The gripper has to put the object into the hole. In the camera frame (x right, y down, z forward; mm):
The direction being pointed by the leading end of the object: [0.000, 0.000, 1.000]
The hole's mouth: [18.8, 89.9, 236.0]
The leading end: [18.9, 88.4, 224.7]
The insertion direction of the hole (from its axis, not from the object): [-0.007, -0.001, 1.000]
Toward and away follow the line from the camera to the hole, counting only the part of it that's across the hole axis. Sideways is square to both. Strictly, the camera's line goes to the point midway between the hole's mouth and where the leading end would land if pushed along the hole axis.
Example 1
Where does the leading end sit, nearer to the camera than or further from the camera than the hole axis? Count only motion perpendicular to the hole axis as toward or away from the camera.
Nearer
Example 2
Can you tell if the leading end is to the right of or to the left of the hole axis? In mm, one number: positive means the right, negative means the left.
0.4
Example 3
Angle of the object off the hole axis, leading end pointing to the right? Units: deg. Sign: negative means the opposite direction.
0
